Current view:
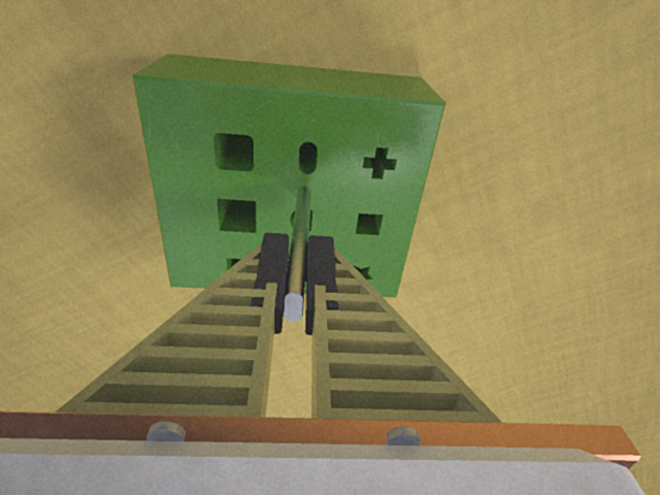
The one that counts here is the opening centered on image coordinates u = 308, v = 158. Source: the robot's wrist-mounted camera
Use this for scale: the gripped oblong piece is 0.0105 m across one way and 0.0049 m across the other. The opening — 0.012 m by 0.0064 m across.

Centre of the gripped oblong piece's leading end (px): [304, 199]
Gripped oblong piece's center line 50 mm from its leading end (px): [294, 299]
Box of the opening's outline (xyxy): [298, 141, 317, 174]
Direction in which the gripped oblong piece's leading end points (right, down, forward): [0.00, -0.60, 0.80]
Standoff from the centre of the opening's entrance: 0.0064 m
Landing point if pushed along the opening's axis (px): [304, 190]
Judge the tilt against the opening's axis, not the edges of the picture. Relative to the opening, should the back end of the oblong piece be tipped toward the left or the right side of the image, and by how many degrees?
Toward the right side, 1.6 degrees
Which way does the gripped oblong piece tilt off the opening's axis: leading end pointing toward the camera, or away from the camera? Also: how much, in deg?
Toward, 2.0 deg
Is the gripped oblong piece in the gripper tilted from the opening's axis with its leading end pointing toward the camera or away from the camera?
Toward
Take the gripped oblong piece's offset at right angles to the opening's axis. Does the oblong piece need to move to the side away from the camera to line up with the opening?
No
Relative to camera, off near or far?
Far
